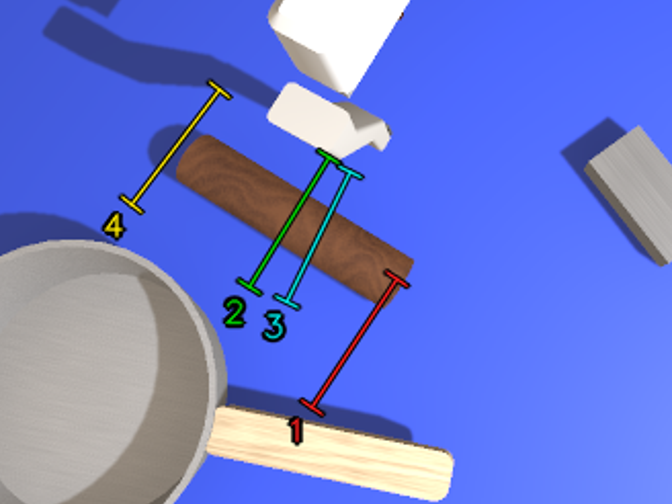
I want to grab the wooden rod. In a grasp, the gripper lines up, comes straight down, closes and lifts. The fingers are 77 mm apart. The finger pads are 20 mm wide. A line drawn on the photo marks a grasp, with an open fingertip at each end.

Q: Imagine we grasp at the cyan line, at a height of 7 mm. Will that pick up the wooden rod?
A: Yes.
